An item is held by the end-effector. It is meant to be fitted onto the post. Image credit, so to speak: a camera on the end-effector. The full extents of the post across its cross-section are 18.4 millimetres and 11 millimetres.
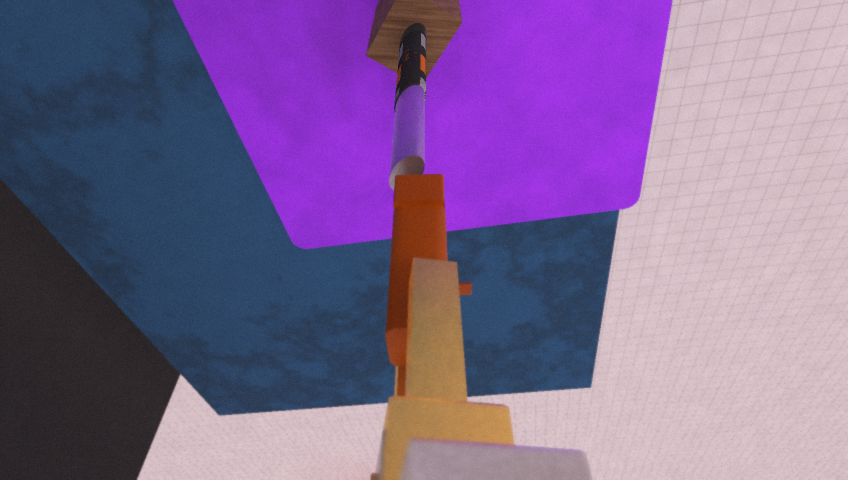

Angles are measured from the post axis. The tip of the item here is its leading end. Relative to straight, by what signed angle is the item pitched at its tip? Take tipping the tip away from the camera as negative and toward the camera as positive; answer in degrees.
+4°
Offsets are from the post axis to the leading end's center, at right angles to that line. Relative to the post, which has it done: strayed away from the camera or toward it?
away
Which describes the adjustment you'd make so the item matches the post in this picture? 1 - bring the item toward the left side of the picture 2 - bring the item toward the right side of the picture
1
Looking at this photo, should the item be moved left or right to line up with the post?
It should be moved left.
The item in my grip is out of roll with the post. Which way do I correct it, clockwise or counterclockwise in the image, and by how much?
Clockwise, by 34°.
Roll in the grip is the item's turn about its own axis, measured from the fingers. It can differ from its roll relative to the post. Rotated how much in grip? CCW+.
+10°
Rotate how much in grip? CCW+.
-10°
